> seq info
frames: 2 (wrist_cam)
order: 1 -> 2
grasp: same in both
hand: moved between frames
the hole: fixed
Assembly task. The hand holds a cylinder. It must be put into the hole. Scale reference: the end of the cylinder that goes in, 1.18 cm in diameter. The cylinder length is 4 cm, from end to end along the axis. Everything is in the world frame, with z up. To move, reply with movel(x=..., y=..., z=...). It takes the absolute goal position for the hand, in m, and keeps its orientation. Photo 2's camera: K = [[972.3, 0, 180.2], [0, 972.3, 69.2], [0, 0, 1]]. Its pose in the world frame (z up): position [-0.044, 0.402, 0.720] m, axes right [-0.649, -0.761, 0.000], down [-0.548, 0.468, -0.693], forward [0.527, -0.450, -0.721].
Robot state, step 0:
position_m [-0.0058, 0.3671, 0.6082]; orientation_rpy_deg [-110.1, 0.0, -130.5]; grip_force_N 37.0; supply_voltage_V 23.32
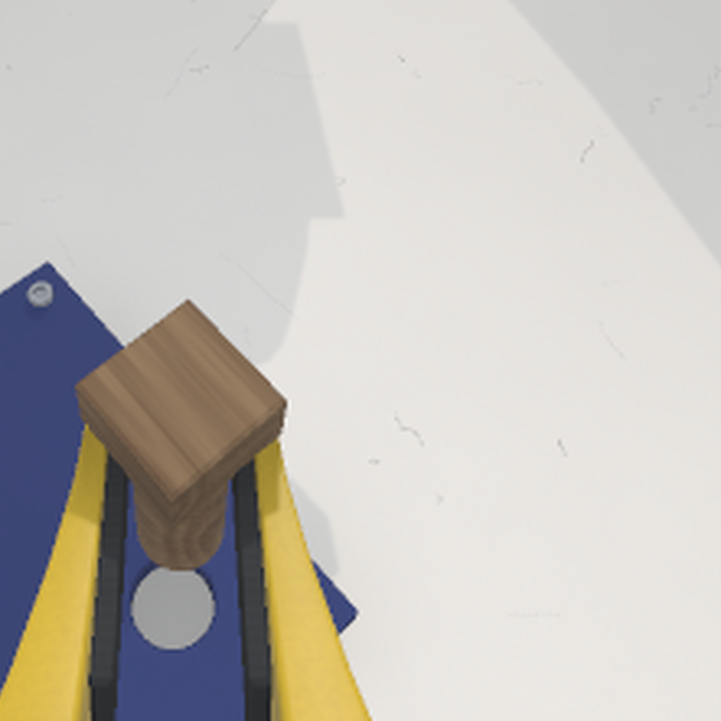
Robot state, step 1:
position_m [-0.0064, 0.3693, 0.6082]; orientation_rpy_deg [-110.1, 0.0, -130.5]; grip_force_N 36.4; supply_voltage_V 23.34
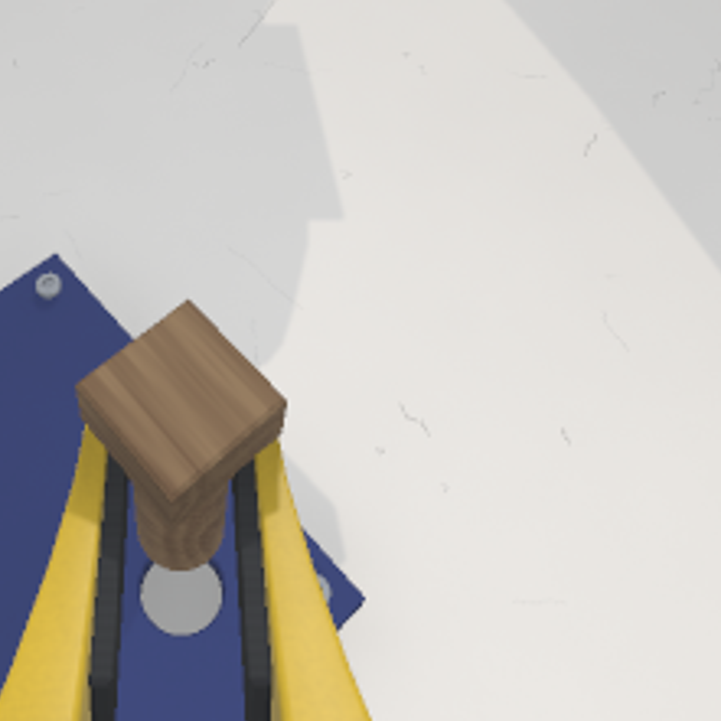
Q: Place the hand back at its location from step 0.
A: movel(x=-0.0058, y=0.3671, z=0.6082)
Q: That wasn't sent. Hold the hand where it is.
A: movel(x=-0.0064, y=0.3693, z=0.6082)
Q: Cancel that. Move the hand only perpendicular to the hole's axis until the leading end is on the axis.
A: movel(x=-0.0068, y=0.3695, z=0.6082)
